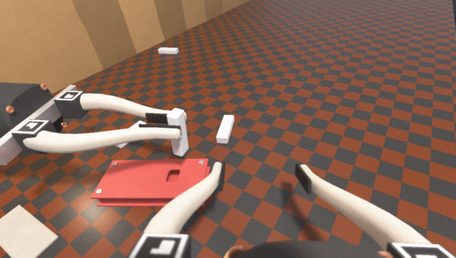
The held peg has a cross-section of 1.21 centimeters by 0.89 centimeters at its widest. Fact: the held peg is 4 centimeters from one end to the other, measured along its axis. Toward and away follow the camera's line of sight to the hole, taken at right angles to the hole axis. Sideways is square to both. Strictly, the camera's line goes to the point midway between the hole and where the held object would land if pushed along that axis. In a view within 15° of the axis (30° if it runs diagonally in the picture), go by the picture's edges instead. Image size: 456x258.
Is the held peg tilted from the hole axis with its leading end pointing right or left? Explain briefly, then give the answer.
Leading end at (181, 151)
30 mm back along its center line: (177, 123)
If it were straight, that would be at (172, 124)
The difference has a component of 4.4 px right
At about 1.31 px/mm, that's 4.4 / 1.31 = 3.4 mm
Its upper end leans asin(3.4 / 30) = 7° that way, so its leading end points left
Final answer: left
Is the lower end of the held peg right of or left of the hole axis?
right
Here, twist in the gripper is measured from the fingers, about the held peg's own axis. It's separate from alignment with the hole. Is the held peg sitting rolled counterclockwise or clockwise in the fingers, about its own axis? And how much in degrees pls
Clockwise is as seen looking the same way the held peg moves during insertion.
18° clockwise
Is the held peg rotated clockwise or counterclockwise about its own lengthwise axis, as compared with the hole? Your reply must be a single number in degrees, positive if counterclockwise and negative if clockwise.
-18
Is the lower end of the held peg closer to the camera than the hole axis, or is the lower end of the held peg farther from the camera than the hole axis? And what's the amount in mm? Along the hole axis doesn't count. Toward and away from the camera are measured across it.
6.6 mm farther
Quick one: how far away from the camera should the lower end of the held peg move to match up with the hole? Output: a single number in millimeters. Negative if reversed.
-6.6
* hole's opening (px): (173, 175)
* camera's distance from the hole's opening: 21.2 cm
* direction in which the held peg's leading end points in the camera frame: [-0.01, 0.79, 0.61]
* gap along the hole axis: 17.7 mm
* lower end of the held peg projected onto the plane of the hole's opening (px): (185, 164)
